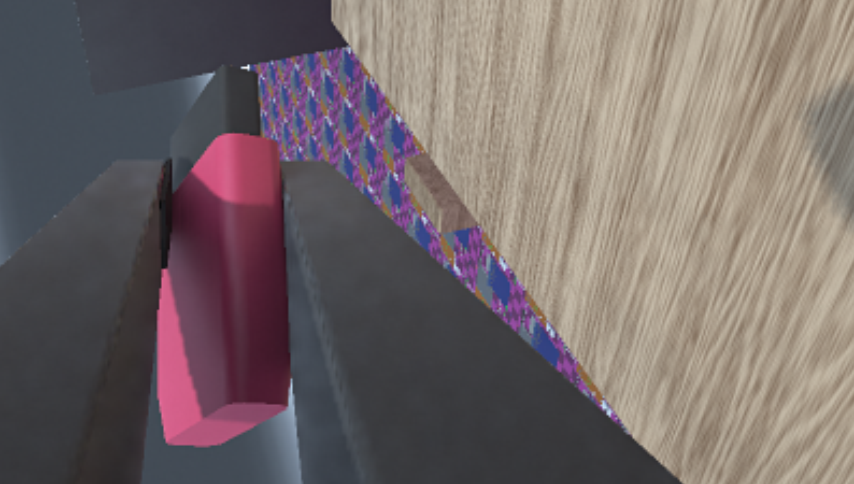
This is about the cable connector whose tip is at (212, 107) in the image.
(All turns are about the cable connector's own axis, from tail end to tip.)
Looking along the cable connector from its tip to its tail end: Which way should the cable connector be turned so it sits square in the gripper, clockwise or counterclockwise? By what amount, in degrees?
clockwise, 21.6°
